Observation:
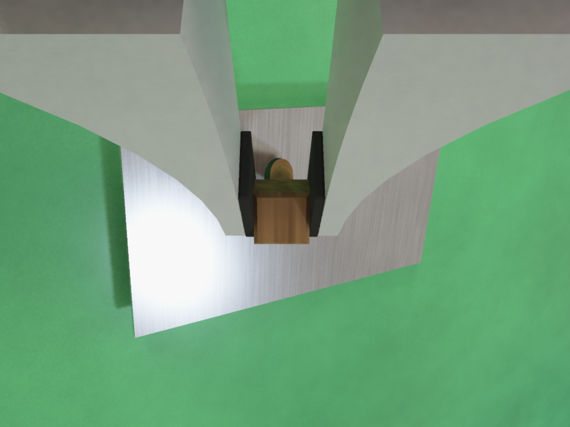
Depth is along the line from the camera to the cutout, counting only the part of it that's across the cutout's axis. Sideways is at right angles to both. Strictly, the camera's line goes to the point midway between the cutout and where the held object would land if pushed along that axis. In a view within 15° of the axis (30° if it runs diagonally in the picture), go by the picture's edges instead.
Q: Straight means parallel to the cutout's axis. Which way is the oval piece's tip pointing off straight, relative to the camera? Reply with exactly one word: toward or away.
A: away
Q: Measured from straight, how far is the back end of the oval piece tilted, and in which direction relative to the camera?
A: 25°, toward the camera
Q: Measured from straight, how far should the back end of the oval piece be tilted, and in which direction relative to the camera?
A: 25°, away from the camera
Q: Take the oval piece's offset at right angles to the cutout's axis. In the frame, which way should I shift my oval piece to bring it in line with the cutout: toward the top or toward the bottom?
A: bottom
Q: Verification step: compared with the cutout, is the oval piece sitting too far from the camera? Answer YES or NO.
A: NO
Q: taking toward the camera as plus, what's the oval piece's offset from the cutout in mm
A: +0.8 mm
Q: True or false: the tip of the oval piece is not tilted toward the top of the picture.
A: False
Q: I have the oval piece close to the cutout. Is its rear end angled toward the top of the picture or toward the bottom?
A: Bottom
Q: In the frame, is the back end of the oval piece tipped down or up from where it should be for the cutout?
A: down
